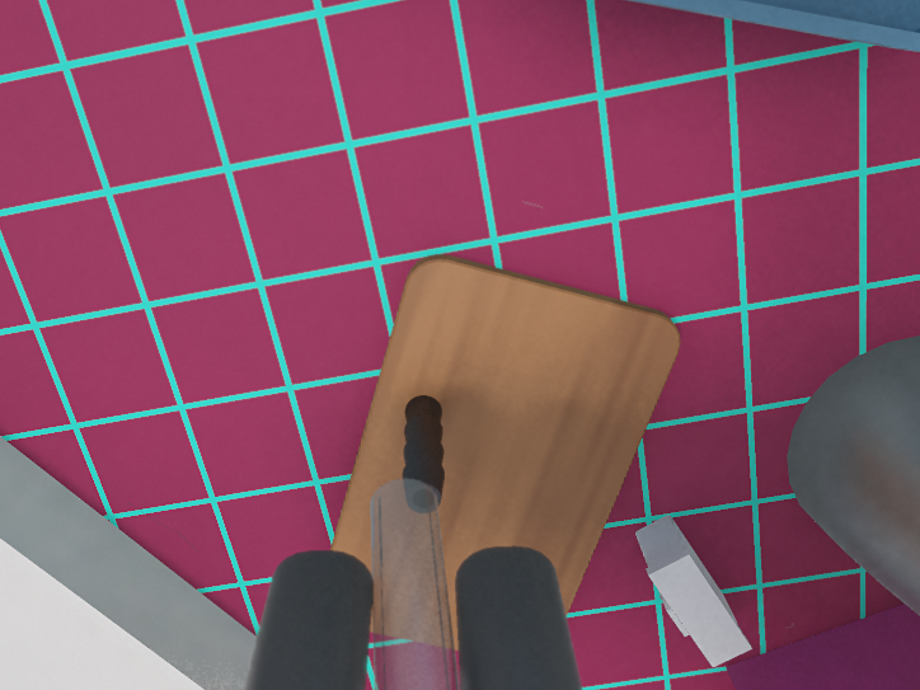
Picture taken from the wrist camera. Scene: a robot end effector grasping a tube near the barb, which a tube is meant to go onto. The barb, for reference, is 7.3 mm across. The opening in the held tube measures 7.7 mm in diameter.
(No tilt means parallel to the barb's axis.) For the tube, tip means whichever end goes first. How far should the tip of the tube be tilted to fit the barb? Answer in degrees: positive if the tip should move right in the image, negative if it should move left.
+4°
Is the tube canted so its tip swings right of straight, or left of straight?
Left
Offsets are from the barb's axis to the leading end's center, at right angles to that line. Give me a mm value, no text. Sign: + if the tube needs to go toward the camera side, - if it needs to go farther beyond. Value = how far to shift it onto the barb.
-5
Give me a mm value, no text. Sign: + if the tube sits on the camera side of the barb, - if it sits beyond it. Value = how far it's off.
5
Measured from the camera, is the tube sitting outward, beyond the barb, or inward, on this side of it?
Inward
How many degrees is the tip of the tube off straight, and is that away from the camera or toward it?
10°, toward the camera
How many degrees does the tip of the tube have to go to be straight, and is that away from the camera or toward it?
10°, away from the camera
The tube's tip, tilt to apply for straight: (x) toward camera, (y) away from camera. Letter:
y
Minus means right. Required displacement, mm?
-3 mm
